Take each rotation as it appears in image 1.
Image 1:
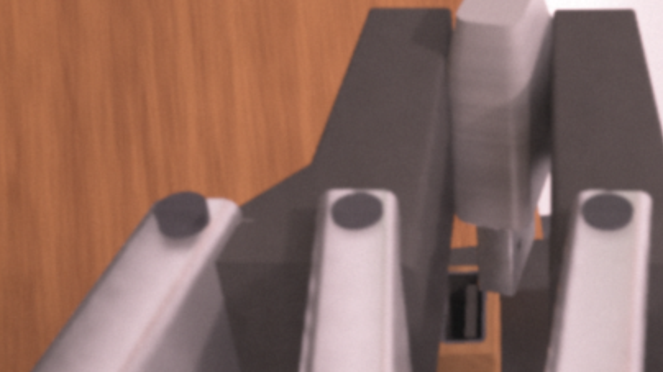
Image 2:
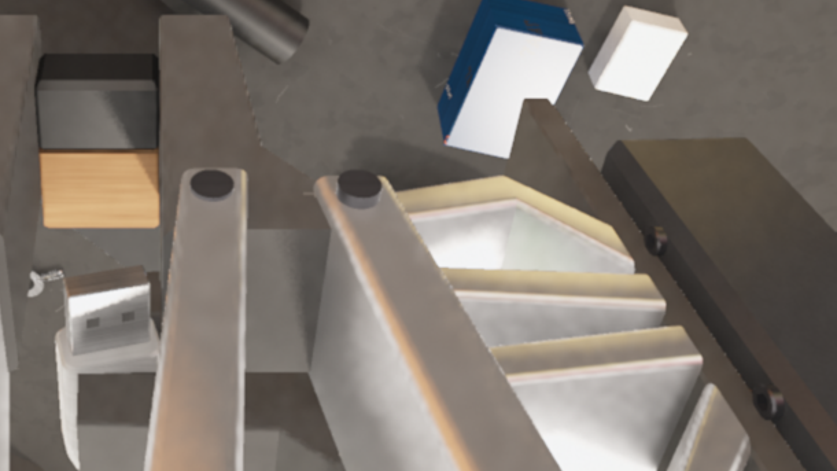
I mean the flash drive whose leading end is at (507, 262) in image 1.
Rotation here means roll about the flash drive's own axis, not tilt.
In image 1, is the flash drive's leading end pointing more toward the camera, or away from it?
Away
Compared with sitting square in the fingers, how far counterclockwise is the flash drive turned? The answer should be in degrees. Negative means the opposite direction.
-12
